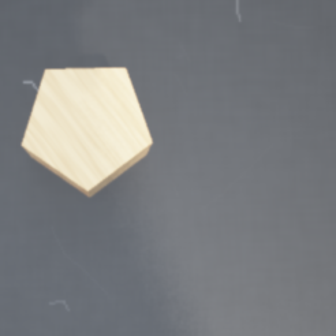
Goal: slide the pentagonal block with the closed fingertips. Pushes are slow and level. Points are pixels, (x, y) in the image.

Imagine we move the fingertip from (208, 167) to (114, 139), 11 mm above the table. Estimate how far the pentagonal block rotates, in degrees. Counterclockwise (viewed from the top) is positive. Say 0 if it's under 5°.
0
